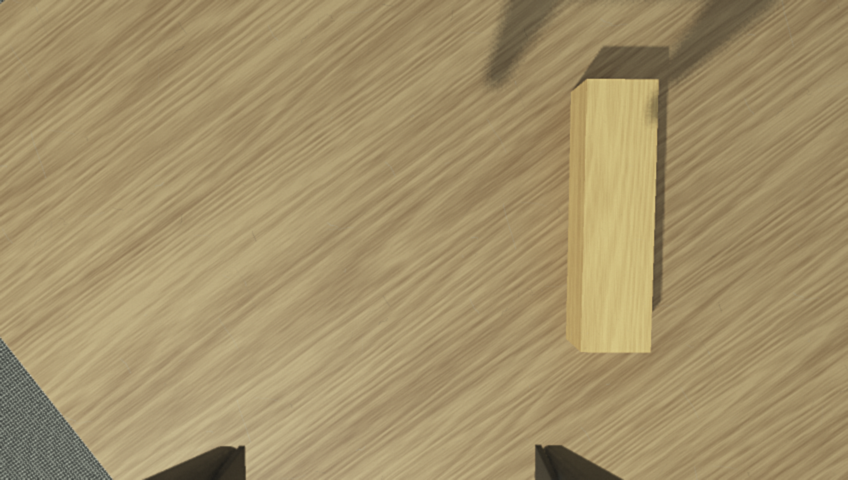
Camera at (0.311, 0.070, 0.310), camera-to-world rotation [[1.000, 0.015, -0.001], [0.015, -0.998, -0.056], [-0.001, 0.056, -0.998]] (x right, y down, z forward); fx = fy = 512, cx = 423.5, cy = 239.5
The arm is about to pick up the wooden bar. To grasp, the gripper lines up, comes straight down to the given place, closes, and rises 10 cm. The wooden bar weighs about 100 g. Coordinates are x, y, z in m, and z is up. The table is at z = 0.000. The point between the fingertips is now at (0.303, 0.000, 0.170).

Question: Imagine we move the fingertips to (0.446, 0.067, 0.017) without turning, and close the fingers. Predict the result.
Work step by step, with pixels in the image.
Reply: Open fingertips: (589, 220) and (731, 219)
Their height above the table: 0.017 m
Way in: a finger hits the wooden bar at (594, 229).
Answer: A finger hits the wooden bar on the way in.
